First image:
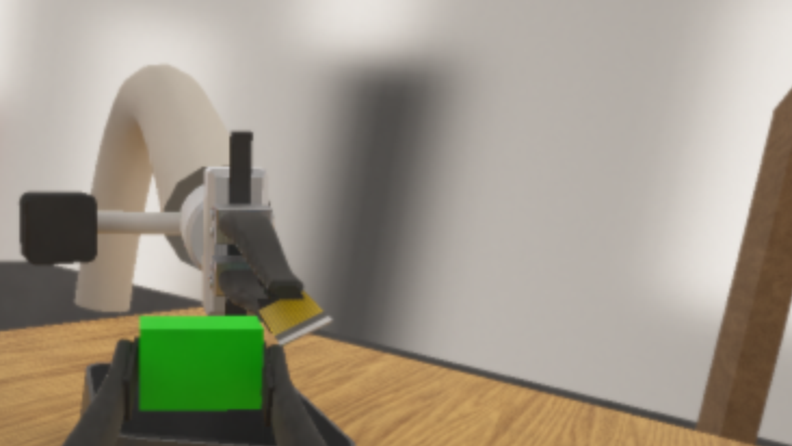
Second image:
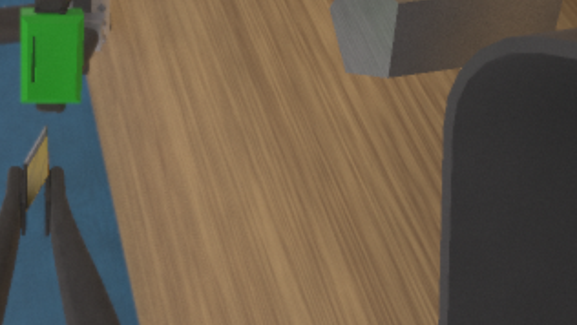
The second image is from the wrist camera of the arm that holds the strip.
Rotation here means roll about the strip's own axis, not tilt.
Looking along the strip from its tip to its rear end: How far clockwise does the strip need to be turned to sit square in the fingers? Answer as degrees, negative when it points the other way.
+27.6
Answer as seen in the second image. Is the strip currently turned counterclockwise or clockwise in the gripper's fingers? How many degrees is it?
Clockwise, 27.6°
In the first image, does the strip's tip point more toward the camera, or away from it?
Toward
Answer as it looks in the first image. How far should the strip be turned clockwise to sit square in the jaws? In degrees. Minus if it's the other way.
+27.6
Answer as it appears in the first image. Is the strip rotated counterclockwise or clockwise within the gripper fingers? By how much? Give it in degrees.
Counterclockwise, 27.6°
